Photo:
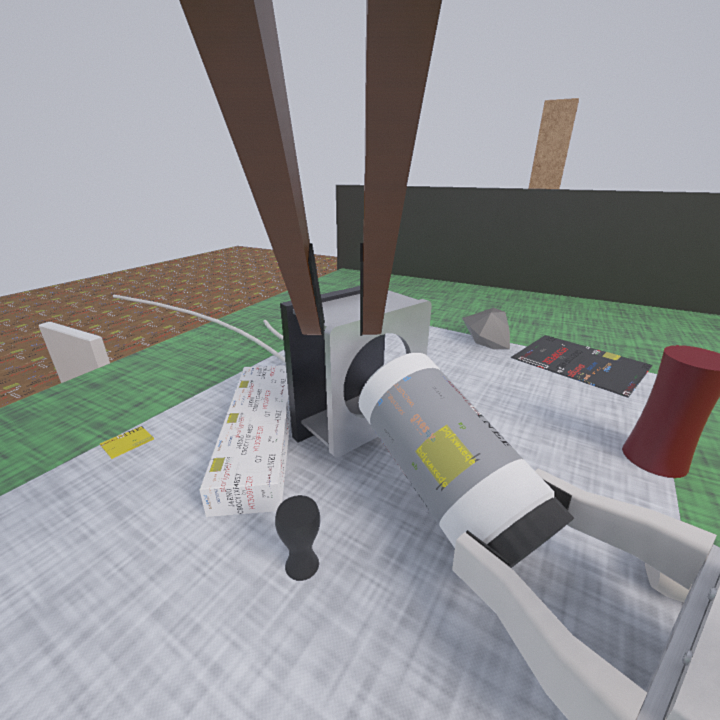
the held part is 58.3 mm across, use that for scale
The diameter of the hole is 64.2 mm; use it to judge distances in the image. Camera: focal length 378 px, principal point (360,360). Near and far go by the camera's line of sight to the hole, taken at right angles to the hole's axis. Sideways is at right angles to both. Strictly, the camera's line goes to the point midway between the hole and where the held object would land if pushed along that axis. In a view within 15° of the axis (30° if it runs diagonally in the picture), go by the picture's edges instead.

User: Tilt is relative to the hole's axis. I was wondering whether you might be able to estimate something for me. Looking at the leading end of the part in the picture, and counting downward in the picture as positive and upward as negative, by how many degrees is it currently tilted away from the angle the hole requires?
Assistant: -19.1°
